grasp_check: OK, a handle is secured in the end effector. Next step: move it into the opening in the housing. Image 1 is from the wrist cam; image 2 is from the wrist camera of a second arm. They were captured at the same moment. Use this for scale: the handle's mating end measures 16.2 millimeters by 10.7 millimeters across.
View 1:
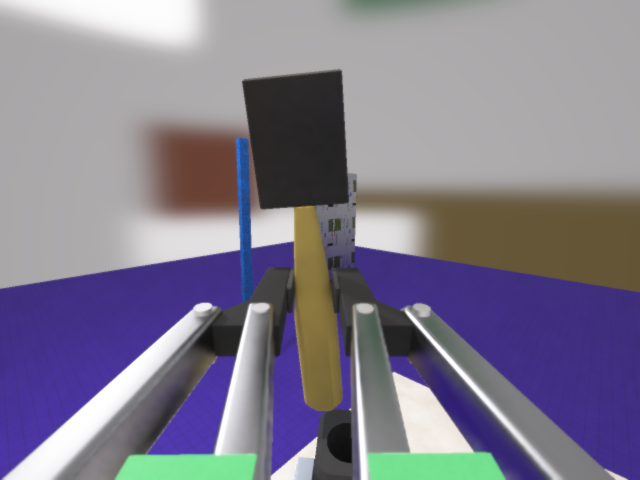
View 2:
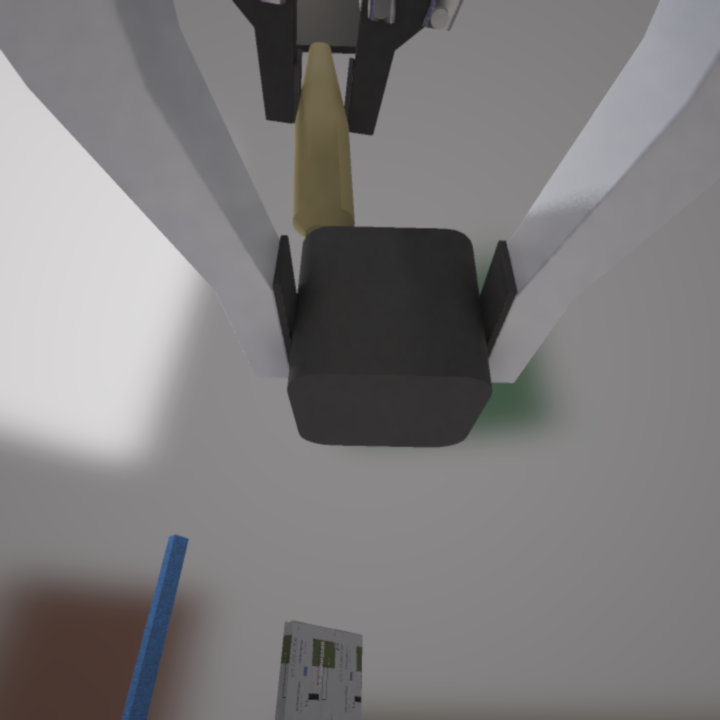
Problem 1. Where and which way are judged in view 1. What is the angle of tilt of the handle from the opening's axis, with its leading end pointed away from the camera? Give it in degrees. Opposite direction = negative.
0.9
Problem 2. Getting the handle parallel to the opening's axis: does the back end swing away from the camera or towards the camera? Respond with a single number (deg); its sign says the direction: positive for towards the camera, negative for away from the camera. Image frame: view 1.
-0.9
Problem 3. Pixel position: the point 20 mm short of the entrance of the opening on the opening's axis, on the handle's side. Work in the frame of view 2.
[376, 211]
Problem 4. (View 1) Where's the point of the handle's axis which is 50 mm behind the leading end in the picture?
[313, 298]
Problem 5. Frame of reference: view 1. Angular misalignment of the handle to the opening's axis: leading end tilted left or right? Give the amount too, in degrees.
right, 4.2°
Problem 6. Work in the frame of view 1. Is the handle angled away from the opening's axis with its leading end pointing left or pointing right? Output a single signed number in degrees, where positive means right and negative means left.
4.2
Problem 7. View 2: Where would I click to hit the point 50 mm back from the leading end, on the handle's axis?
[321, 113]
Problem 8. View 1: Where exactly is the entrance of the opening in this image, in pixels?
[354, 442]
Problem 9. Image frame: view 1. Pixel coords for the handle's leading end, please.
[324, 404]
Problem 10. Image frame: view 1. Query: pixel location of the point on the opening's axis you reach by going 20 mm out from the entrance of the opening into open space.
[356, 404]
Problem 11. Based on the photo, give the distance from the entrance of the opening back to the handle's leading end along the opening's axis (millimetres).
15 mm
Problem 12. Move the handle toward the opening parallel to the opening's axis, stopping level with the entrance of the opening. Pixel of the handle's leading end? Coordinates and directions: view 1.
[324, 432]
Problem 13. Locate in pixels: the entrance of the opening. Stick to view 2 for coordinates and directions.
[376, 272]
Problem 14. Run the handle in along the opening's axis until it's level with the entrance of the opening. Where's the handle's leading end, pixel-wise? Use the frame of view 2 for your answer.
[320, 280]
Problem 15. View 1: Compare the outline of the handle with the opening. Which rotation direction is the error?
Counterclockwise
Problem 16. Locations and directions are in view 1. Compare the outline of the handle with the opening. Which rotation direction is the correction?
Clockwise
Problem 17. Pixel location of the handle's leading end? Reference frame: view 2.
[324, 234]
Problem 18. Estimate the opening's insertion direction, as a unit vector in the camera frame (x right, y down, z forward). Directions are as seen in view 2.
[-0.02, 0.87, -0.50]
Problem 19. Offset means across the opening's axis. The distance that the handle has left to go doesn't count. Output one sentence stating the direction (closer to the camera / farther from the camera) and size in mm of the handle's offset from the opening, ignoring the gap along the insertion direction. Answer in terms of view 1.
The handle is 4 mm farther from the camera.
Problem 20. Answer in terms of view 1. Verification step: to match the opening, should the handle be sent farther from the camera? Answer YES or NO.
NO
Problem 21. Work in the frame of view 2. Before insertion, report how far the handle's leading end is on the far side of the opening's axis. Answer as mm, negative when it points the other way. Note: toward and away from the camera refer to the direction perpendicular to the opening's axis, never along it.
4
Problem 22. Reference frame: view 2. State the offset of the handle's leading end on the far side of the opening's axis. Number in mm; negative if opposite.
4
